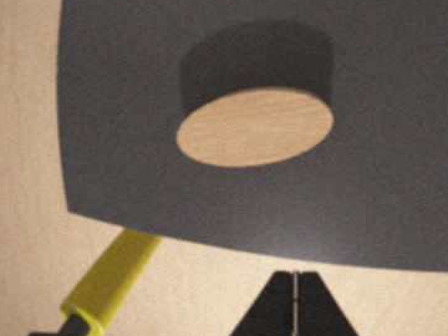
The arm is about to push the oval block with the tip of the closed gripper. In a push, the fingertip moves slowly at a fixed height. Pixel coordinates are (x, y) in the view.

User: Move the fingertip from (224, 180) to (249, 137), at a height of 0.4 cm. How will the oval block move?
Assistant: It slides along with almost no turn.
